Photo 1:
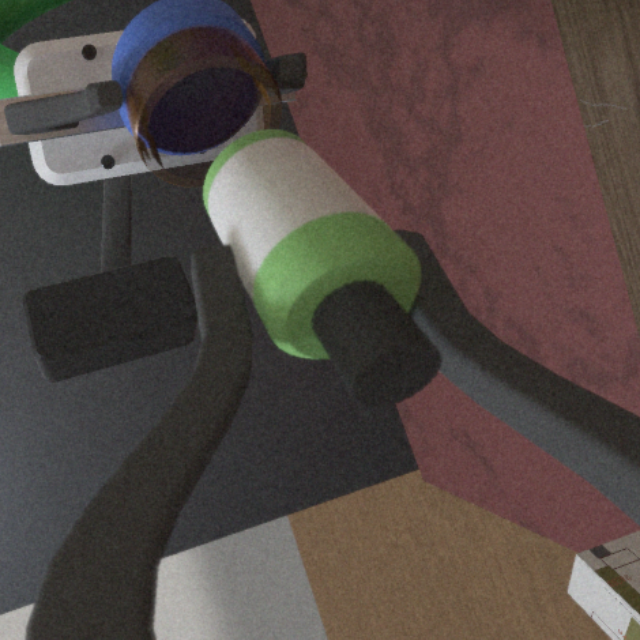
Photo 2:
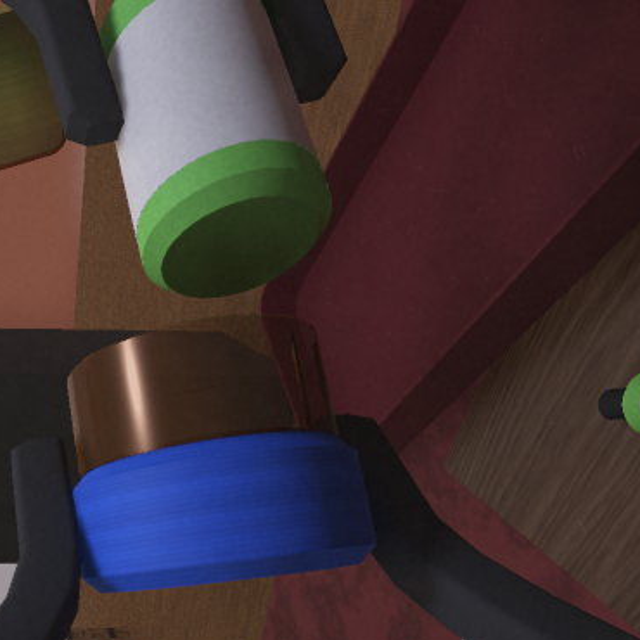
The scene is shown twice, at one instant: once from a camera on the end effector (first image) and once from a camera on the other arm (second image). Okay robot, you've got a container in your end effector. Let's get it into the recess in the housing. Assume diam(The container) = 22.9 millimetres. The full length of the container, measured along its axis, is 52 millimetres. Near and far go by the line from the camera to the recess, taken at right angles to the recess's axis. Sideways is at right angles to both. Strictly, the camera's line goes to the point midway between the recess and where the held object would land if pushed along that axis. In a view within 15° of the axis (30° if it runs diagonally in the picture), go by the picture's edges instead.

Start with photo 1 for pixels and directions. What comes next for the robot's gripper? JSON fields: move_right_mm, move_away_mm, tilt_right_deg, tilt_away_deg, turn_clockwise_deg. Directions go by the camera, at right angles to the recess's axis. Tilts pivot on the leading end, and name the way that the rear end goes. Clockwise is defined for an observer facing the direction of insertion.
{"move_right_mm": -3.7, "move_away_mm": -8.1, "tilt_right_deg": -4, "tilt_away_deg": 9, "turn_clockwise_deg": 0}

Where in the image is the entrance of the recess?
(209, 128)

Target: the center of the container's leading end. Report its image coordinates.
(256, 180)

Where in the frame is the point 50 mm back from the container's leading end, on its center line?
(389, 366)

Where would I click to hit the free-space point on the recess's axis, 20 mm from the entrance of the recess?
(238, 189)

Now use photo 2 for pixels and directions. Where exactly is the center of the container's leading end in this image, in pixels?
(237, 252)

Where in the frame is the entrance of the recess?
(186, 363)

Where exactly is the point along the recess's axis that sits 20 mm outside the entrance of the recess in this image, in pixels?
(162, 221)

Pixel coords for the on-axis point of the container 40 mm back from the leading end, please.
(173, 26)

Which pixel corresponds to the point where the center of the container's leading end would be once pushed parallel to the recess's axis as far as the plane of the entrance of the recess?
(254, 340)

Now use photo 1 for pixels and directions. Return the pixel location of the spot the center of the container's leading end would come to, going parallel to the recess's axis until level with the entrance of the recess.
(239, 147)

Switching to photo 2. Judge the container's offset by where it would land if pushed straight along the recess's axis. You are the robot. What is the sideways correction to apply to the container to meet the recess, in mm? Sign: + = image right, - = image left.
-8.4 mm
